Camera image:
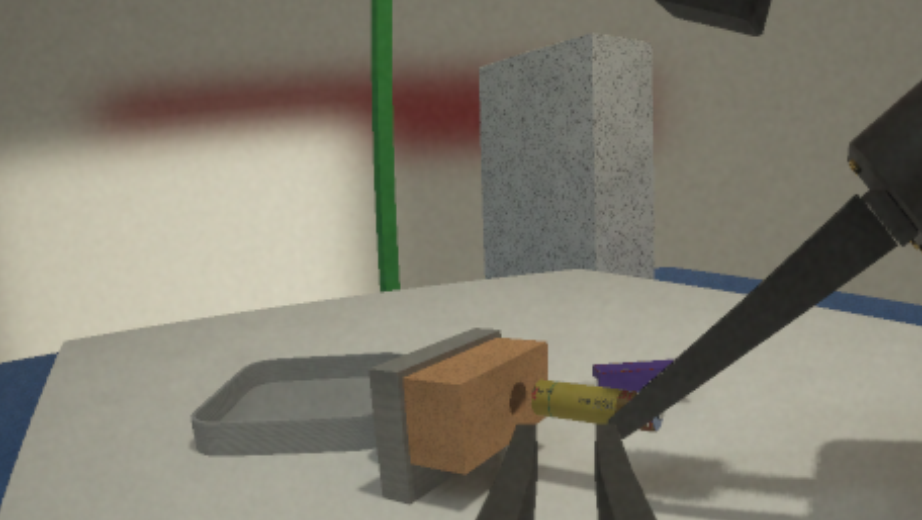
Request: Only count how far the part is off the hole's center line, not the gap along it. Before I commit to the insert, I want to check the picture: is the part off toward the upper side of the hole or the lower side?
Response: It's off toward the upper side in the picture.
